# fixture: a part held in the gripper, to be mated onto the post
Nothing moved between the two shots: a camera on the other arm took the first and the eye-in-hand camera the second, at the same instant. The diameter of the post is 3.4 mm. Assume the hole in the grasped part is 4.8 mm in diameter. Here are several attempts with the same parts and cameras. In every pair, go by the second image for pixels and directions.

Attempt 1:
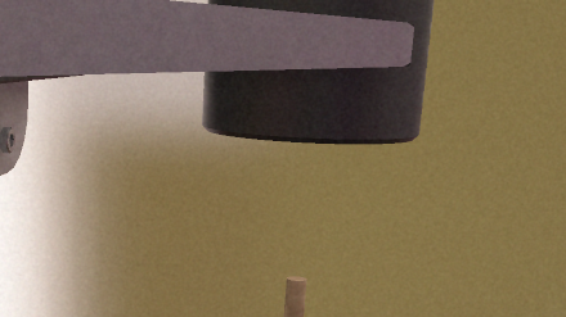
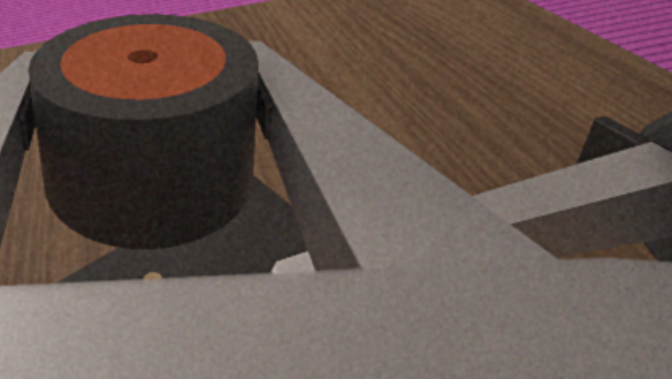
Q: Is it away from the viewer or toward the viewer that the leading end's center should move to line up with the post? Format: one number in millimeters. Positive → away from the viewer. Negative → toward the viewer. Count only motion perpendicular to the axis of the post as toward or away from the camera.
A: 0.0

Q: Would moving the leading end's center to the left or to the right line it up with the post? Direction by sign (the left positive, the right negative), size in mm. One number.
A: 0.0
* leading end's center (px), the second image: (148, 172)
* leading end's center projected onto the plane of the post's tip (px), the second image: (152, 279)

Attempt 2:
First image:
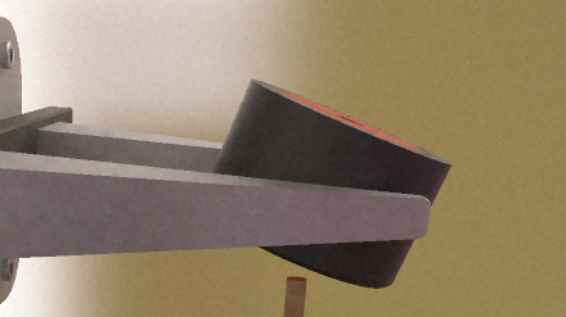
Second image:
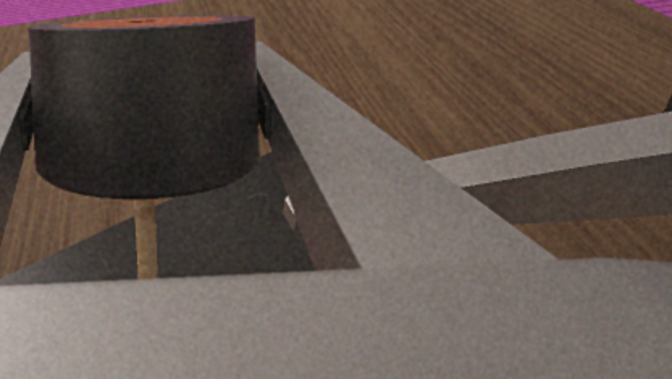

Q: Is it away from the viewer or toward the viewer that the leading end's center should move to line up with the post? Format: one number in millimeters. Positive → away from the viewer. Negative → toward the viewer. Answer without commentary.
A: 1.0

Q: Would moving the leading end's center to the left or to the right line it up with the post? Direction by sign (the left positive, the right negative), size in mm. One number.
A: 0.8
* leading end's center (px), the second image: (147, 159)
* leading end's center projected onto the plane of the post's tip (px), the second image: (148, 191)

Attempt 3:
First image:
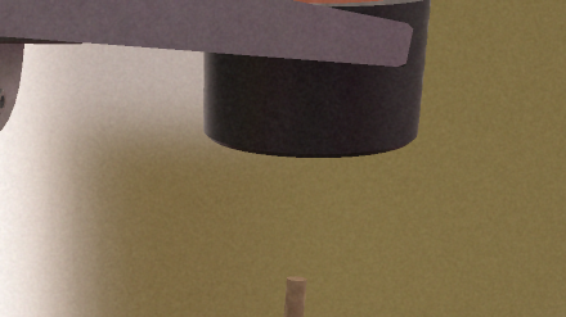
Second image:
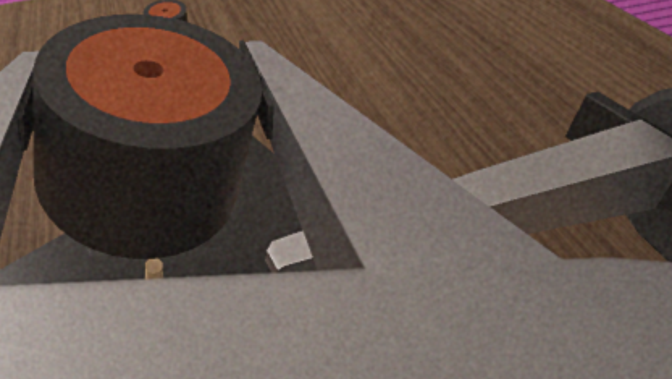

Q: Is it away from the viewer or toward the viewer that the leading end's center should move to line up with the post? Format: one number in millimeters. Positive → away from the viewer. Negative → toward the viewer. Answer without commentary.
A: 0.1

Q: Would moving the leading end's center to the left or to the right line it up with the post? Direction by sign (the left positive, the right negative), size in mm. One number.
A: -2.4
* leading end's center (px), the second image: (136, 173)
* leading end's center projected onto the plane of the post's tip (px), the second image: (141, 266)

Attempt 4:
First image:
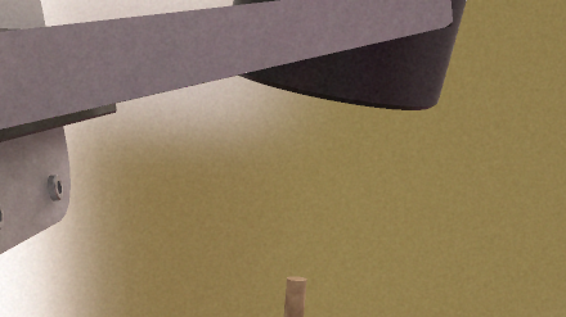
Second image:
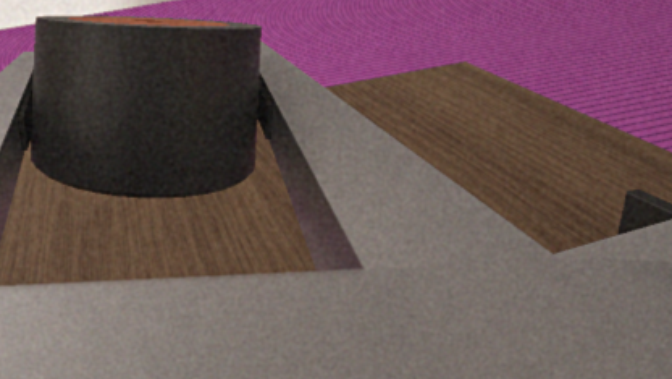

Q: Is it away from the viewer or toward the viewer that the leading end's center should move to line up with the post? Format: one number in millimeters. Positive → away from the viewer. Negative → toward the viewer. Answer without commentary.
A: -2.4

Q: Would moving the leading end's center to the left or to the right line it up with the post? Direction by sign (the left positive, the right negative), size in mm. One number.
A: 0.0
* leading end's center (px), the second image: (142, 159)
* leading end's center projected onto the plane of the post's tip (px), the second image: (150, 338)

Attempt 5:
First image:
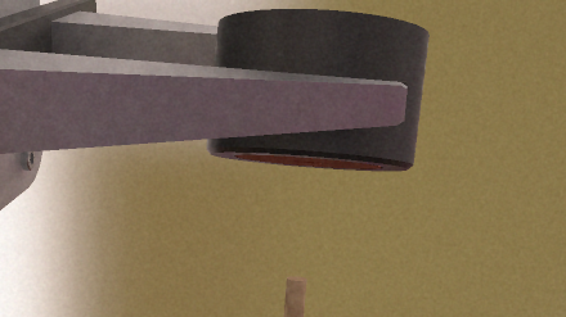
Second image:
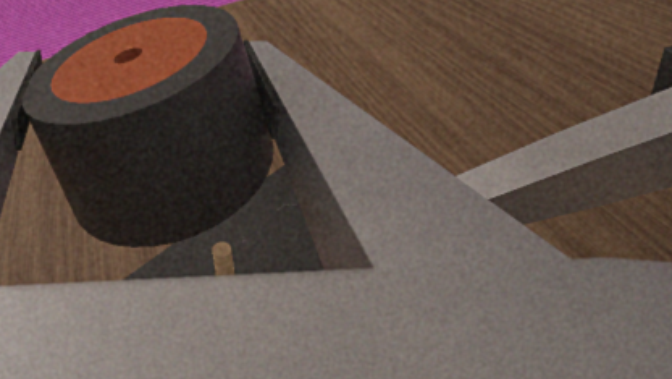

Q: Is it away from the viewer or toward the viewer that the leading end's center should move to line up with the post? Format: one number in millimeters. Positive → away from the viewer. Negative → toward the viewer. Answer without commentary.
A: 0.1

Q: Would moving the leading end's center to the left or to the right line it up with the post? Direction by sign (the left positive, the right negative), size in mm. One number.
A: -6.4
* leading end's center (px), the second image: (171, 168)
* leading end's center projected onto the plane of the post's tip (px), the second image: (186, 254)
